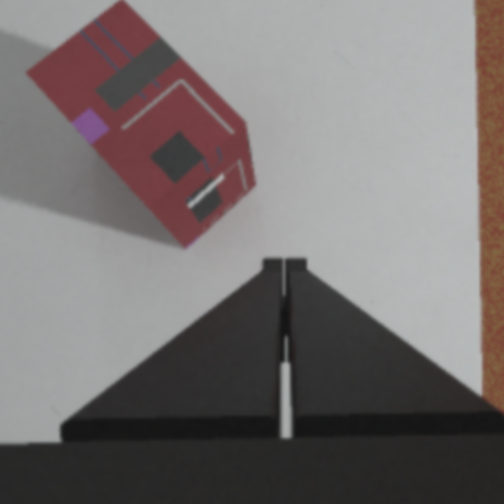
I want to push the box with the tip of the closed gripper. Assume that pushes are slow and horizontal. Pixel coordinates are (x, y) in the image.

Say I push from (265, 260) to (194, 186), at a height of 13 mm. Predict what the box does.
It slides along with almost no turn.
